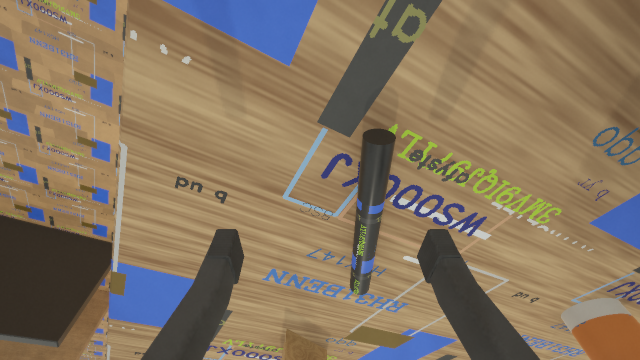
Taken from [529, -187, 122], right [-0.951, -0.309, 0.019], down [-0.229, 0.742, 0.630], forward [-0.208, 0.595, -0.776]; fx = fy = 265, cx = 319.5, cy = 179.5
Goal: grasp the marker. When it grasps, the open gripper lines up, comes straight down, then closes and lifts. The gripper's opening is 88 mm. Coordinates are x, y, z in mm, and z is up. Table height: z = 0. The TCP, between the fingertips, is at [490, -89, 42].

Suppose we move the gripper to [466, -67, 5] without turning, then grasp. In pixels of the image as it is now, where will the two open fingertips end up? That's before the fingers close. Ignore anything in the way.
[285, 224] and [418, 224]

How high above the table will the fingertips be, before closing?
5 mm

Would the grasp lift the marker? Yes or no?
Yes
